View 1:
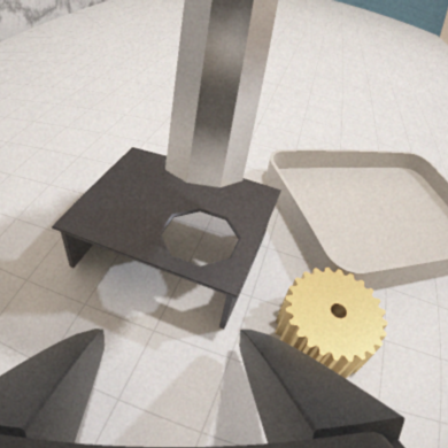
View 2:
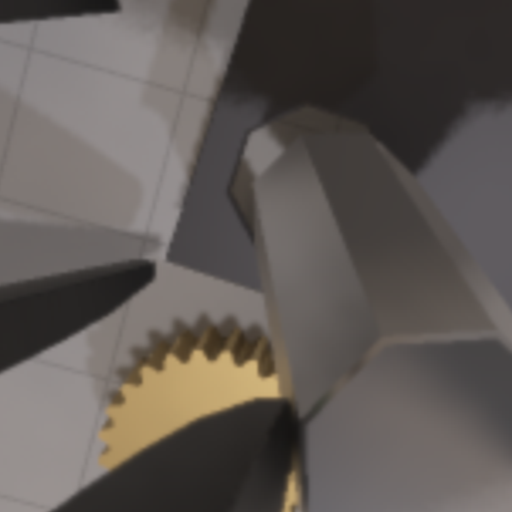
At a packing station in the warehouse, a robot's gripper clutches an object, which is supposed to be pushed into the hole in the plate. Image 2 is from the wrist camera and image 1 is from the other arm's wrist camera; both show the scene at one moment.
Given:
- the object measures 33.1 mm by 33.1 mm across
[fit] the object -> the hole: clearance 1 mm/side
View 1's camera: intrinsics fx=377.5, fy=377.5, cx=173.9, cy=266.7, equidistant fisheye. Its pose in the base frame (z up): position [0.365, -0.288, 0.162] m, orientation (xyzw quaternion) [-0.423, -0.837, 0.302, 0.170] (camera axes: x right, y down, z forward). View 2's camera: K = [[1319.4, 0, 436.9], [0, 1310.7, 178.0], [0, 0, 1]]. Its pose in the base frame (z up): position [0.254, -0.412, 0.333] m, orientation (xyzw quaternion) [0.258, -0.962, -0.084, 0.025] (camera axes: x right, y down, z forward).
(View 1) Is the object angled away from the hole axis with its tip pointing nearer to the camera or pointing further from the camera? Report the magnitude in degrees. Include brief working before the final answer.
If it were straight, the object would be seen about 56° from end-on
It's seen about 66° from end-on
Its rear end leans 66 - 56 = 10° further from the camera, so its tip points nearer to the camera
=> 10 deg nearer
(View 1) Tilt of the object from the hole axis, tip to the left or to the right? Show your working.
Tip at (204, 169)
50 mm back along its center line: (221, 57)
If it were straight, that would be at (214, 61)
The difference has a component of 7.4 px to the right
At about 2.66 px/mm, that's 7.4 / 2.66 = 2.8 mm
Its rear end leans asin(2.8 / 50) = 3° that way, so its tip points to the left
=> left
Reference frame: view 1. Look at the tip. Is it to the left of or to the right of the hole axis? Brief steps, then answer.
Tip at (204, 169), hole at (200, 235)
Gap along the axis ≈ 33.0 mm
Pushed straight in, it lands at (198, 224)
Its miss has a component of 2.7 px to the left
Scale that way ≈ 2.04 px/mm
Offset = 2.7 / 2.04 = 1.3 mm
=> left
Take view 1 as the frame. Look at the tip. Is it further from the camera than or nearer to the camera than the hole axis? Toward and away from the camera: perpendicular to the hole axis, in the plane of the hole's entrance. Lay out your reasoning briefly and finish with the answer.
Tip at (204, 169), hole at (200, 235)
Gap along the axis ≈ 33.0 mm
Pushed straight in, it lands at (198, 224)
Its miss has a component of 10.6 px further from the camera
Scale that way ≈ 1.4 px/mm
Offset = 10.6 / 1.4 = 7.6 mm
=> further
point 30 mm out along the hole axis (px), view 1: (205, 185)
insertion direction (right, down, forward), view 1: [-0.03, 0.65, 0.76]
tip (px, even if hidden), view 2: (335, 211)
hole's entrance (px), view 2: (312, 187)
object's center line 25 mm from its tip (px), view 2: (349, 244)
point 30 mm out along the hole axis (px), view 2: (299, 213)
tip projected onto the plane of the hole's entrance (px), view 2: (345, 182)
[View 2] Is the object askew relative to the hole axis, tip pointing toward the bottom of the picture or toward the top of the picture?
up
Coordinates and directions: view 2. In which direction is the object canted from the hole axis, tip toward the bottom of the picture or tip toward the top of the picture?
up
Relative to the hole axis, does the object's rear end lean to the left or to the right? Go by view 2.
right
